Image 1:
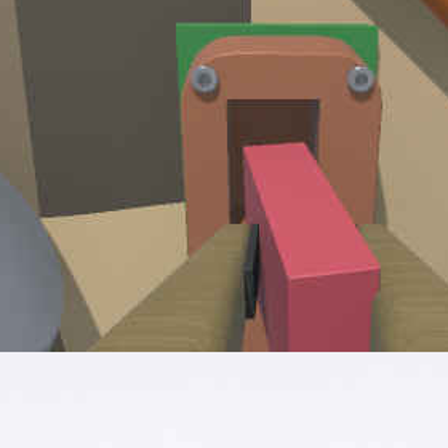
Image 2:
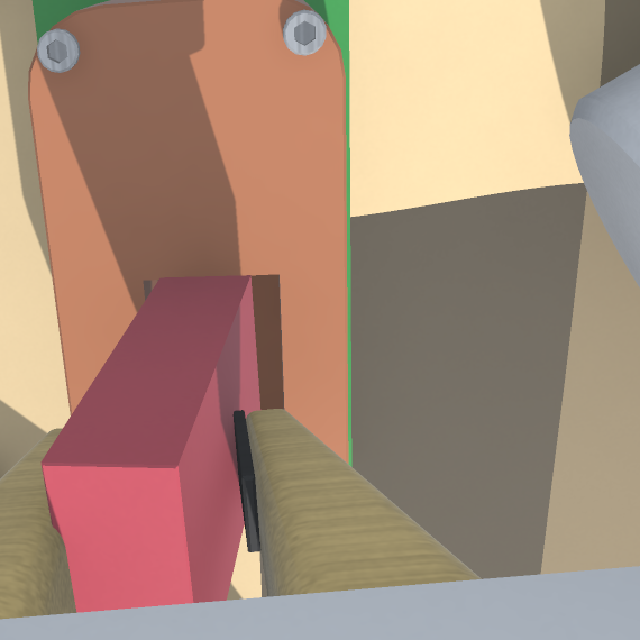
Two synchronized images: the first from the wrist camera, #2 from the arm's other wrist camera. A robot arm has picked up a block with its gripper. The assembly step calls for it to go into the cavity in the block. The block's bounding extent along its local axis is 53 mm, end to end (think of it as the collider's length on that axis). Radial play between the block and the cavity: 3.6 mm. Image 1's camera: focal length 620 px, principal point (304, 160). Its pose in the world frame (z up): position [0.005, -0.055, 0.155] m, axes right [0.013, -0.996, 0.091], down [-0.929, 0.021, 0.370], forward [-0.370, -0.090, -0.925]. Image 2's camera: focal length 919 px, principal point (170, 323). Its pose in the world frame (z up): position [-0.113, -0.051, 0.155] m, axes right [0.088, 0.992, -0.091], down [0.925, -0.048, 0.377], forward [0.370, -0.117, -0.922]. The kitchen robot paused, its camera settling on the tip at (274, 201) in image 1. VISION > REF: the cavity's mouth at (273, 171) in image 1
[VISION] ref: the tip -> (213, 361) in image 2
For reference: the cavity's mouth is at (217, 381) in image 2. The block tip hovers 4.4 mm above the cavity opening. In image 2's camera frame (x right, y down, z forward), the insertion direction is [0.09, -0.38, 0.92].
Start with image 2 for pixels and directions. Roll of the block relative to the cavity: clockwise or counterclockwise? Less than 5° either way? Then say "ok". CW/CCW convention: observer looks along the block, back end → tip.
ok

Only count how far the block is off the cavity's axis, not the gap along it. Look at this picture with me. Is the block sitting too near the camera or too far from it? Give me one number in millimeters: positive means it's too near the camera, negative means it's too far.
+5.3 mm

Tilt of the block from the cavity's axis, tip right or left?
right

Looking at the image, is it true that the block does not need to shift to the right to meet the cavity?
No

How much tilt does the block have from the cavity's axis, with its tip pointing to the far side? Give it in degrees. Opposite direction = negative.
-1

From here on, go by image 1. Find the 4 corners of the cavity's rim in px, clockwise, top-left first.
(226, 99), (320, 98), (315, 237), (229, 239)

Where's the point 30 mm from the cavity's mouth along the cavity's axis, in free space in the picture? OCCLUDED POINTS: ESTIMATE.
(280, 234)

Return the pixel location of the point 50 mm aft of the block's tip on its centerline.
(328, 339)

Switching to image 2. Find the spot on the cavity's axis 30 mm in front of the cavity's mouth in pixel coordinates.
(207, 483)

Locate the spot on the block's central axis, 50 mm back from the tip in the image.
(132, 566)

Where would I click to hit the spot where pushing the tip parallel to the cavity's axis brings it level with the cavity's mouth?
(214, 350)

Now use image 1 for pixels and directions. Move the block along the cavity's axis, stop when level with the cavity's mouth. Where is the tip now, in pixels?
(273, 193)
